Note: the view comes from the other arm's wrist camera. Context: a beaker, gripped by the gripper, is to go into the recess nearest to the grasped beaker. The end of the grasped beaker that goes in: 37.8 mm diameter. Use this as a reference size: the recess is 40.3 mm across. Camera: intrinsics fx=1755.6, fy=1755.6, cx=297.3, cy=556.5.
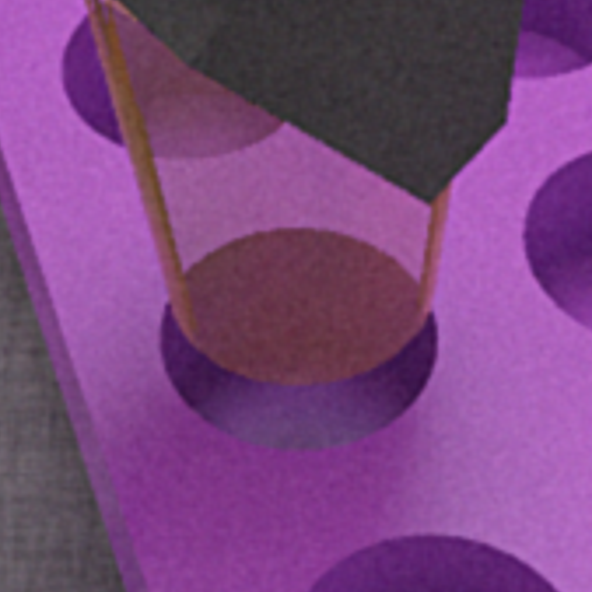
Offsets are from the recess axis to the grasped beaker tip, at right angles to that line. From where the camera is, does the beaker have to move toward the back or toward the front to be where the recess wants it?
front

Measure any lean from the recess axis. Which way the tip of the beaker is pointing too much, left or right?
It points too much to the right.
